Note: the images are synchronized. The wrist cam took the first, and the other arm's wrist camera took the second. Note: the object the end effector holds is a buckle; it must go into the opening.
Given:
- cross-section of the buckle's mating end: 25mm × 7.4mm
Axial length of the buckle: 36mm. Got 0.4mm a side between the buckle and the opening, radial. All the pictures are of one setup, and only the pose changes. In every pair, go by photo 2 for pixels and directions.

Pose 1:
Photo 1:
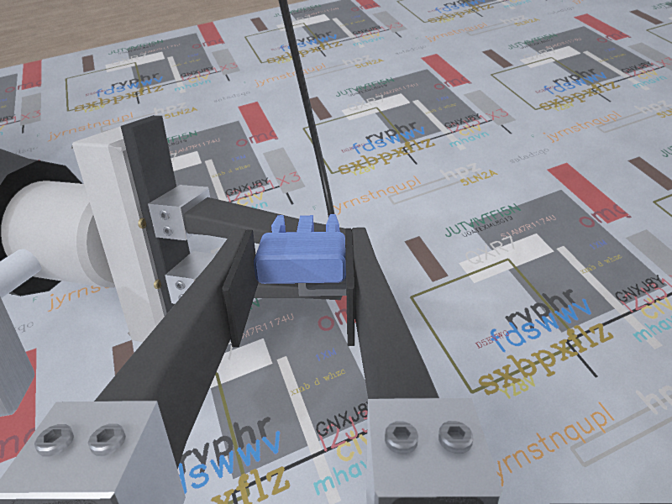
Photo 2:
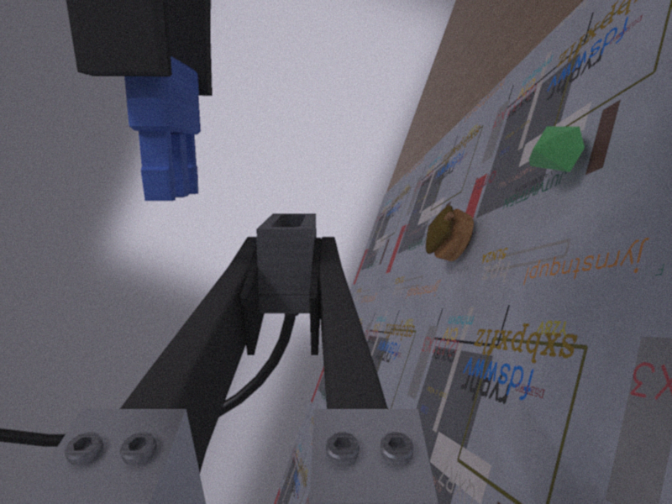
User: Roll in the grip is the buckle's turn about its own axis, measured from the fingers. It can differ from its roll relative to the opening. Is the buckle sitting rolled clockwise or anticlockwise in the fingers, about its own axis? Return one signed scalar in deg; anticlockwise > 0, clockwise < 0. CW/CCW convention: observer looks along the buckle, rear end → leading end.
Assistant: 0

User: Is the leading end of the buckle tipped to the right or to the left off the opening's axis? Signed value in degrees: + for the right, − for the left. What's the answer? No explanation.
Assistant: 0

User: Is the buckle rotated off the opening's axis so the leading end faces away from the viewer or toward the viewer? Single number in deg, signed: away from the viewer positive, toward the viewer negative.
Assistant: 0

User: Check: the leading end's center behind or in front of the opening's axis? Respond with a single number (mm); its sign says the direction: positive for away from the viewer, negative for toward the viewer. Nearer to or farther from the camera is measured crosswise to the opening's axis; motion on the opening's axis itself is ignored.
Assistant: -2.8

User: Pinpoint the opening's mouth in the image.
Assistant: [289, 220]

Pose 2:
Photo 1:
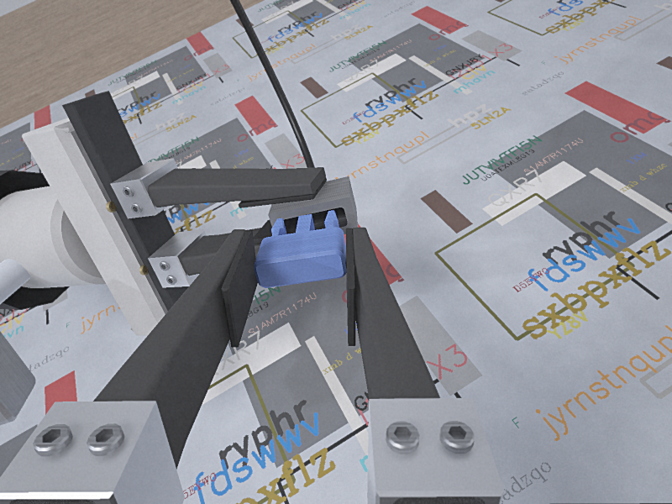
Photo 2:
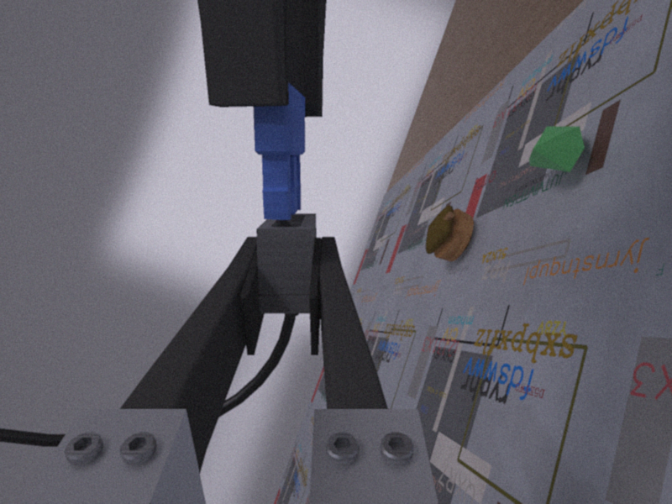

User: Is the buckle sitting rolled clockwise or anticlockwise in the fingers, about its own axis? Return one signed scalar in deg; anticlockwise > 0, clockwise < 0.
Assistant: 8

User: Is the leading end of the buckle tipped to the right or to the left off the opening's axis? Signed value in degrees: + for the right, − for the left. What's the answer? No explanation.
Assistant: 0

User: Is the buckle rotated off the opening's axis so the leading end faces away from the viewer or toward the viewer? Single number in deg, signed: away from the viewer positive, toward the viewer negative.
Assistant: 0

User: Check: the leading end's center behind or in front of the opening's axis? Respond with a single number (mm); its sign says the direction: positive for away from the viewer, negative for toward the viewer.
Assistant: -1.8

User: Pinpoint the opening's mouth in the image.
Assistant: [289, 220]

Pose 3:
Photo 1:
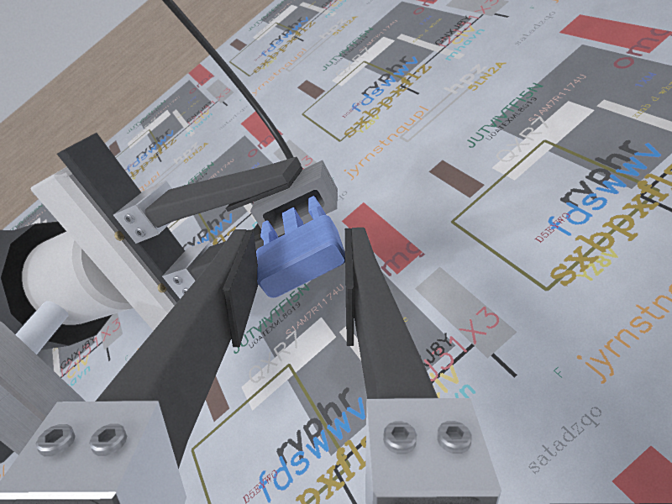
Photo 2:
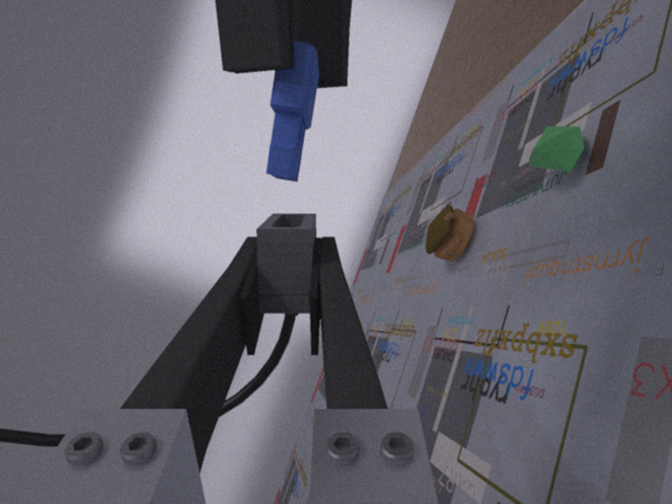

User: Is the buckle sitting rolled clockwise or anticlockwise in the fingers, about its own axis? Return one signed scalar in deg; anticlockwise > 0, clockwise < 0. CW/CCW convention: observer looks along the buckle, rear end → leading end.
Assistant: 25

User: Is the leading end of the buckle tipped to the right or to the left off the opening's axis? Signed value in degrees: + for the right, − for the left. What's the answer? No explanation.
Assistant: -10

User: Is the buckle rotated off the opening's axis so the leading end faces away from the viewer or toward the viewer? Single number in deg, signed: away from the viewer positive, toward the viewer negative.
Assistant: -6

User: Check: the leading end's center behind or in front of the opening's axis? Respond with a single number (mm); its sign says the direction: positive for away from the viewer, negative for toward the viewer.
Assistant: 2.2

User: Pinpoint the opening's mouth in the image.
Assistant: [289, 220]

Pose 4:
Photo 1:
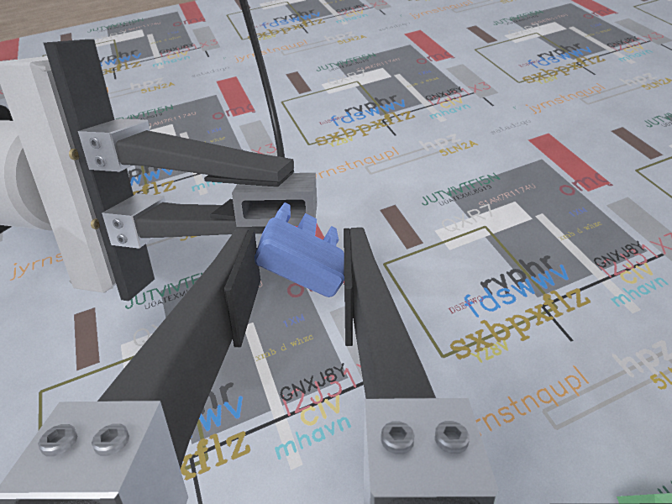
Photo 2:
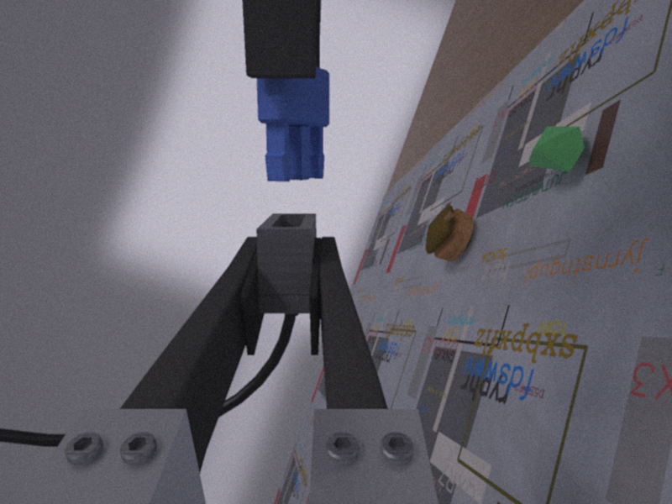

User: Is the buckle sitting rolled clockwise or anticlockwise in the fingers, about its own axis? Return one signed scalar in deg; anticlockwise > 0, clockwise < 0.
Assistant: -30

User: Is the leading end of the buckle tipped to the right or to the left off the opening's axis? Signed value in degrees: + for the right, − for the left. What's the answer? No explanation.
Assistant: 0

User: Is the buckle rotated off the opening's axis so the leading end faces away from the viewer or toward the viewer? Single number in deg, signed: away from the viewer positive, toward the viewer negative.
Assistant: 0

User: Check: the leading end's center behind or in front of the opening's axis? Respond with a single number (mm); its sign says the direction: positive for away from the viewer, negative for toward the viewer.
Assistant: 13.8

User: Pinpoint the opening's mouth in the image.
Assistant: [289, 220]
